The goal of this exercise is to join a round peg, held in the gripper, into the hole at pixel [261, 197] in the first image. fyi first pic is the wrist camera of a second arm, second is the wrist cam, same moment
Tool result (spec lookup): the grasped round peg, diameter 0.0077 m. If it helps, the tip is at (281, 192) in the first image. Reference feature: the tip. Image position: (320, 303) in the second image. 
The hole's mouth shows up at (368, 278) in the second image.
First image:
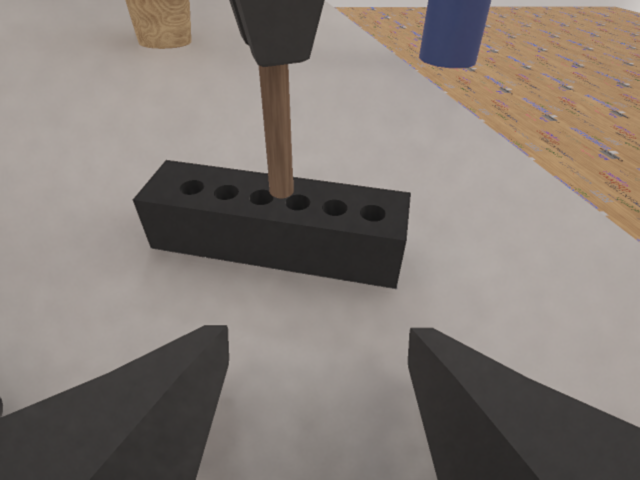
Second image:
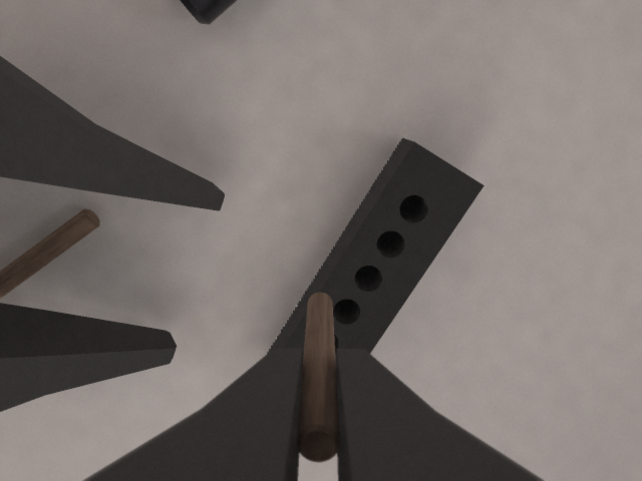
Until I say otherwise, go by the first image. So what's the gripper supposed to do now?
Shift the round peg 7 mm to the left and 15 mm away from the viewer. Then guide it straight in.
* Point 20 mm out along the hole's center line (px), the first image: (256, 149)
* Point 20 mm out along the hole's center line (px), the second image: (374, 299)
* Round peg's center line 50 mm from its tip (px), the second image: (319, 382)
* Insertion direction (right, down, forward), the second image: [0.00, -0.23, 0.97]
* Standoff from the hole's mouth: 13 mm
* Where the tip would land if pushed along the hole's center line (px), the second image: (320, 289)
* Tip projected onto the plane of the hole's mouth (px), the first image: (283, 222)
